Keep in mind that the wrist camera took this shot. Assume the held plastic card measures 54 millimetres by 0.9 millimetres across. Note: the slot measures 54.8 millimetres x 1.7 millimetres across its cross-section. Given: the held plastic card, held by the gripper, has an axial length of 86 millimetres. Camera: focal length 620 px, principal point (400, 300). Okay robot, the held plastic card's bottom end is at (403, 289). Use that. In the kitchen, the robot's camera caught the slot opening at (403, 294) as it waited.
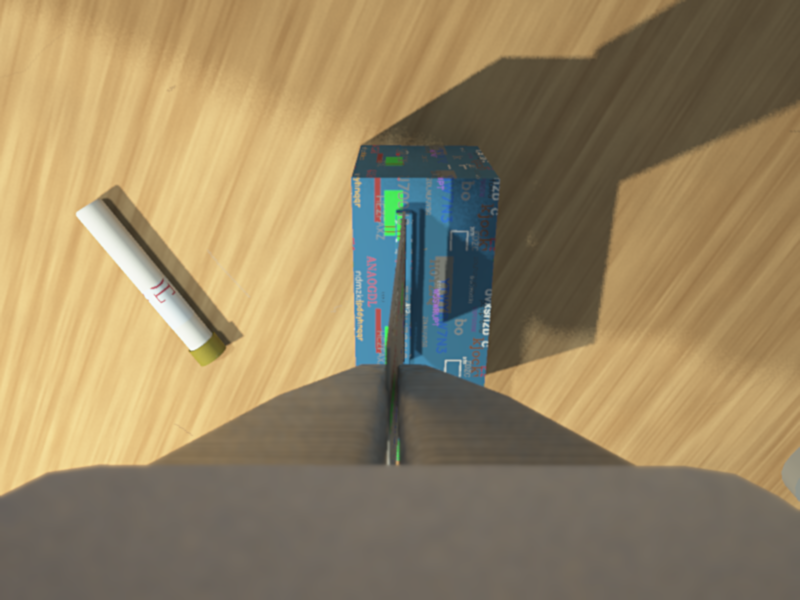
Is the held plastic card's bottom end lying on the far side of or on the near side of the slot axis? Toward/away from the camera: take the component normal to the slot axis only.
near side
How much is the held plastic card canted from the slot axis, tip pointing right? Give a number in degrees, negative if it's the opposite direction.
+3
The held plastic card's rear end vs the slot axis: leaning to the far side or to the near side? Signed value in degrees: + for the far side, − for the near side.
+1
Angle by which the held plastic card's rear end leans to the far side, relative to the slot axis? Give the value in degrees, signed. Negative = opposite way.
+1
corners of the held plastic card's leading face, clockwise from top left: (402, 215), (405, 215), (403, 356), (401, 356)
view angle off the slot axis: 23°
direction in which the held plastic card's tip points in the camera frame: [0.04, -0.43, 0.90]
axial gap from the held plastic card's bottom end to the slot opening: 10.7 mm
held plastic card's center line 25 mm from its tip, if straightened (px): (404, 322)
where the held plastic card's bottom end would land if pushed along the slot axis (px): (402, 277)
